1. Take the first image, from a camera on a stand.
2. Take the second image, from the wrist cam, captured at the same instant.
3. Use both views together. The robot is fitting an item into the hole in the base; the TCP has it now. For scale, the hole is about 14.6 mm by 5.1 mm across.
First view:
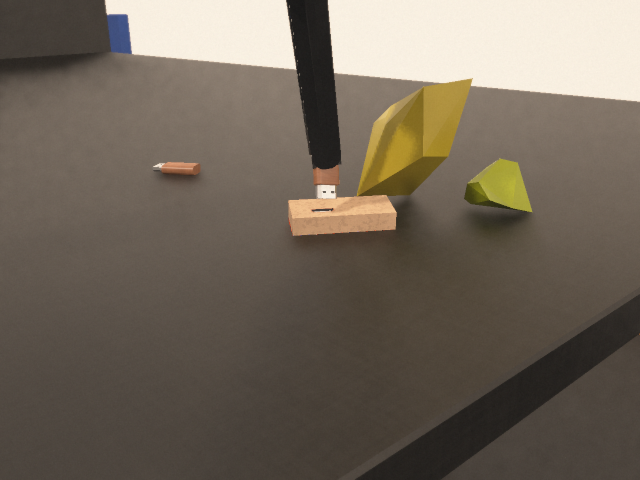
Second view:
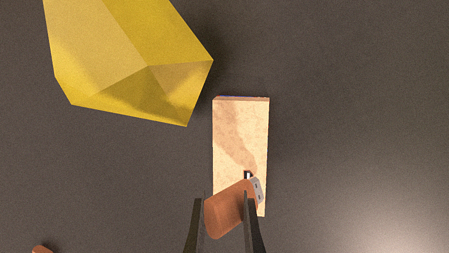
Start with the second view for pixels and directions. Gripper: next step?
Swing the item's tail end 29.1° right, pivoting on its tip. Turn it 20.4° clockwise, as seen from its tail end. Shift the item 0.006 m left and 0.003 m to the far side. Then push it straight in.
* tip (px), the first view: (327, 199)
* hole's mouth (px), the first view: (322, 210)
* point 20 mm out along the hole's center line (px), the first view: (322, 181)
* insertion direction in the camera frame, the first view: [0.00, 0.90, 0.44]
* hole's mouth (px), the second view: (248, 182)
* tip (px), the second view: (258, 188)
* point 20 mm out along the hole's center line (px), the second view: (244, 200)
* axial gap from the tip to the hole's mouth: 0.011 m
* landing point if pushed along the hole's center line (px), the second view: (259, 180)
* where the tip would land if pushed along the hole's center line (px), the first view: (327, 214)
